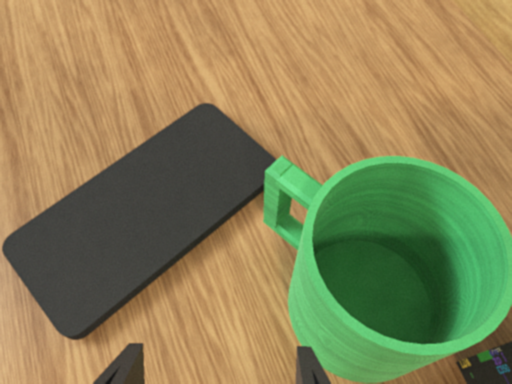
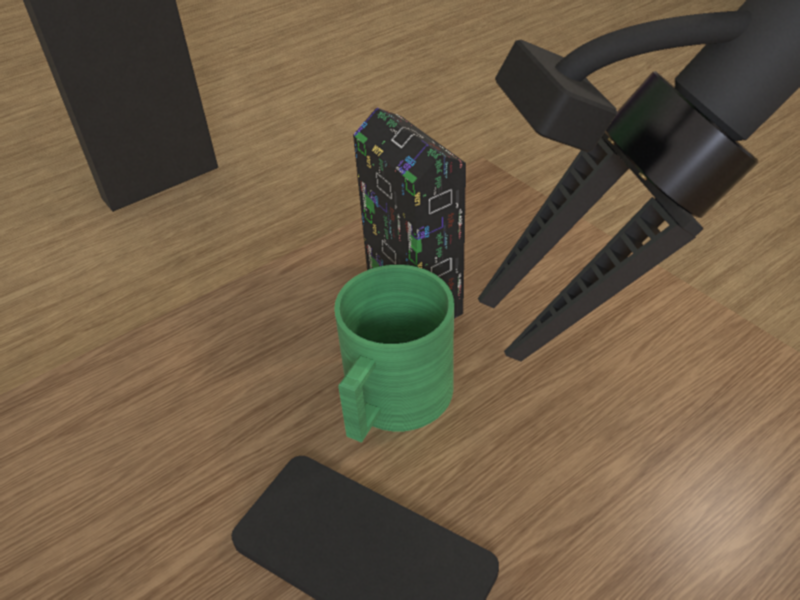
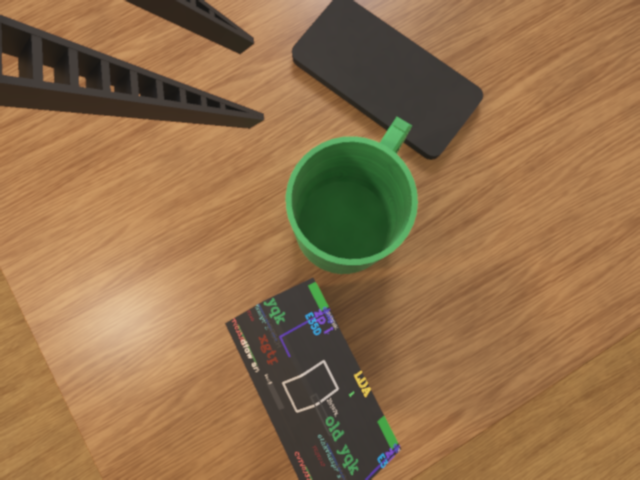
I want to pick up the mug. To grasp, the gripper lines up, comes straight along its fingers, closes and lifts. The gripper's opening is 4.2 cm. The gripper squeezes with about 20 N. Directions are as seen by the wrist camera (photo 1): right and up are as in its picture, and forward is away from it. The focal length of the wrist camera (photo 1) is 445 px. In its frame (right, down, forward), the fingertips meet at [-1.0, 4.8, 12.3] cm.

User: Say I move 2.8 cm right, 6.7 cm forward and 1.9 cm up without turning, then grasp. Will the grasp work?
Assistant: Yes.

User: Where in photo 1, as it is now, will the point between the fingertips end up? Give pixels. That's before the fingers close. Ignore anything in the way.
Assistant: [298, 260]

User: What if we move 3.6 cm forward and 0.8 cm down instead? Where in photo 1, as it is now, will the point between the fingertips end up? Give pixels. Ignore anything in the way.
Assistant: [228, 350]

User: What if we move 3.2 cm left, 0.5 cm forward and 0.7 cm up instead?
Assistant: [111, 334]
